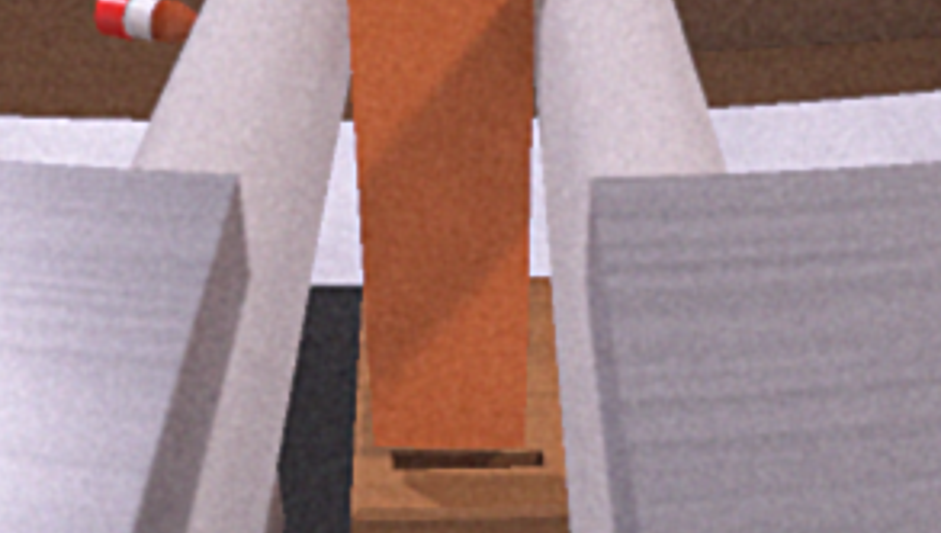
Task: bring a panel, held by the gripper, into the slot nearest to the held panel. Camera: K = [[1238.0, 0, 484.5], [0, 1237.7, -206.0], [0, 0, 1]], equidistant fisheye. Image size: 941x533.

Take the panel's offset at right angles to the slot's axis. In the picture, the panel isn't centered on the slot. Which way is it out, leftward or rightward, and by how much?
Leftward, 2.7 mm
